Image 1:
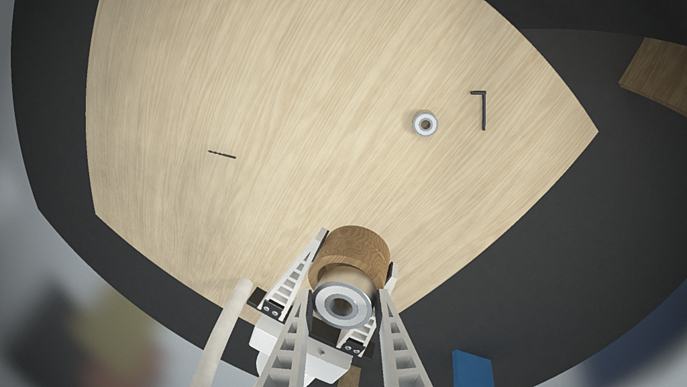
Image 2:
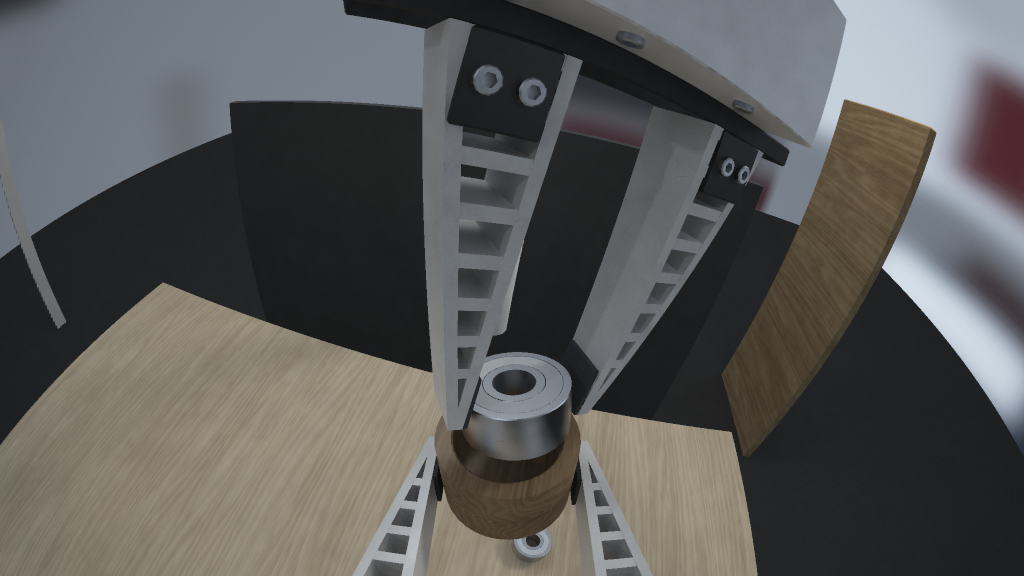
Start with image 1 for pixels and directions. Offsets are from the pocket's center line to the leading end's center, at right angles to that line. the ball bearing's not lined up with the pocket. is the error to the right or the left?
to the right
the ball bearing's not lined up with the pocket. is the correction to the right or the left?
to the left
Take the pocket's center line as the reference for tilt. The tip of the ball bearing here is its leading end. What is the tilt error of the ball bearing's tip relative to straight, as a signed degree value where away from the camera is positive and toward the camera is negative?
+10°
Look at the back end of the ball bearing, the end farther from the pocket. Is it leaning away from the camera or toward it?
Toward it
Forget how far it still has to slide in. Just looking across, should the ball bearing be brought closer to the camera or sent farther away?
farther away
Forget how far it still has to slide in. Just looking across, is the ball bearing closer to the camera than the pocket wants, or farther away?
closer
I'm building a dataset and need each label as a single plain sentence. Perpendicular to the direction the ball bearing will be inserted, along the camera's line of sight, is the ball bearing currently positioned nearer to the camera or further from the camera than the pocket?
It is positioned nearer to the camera.
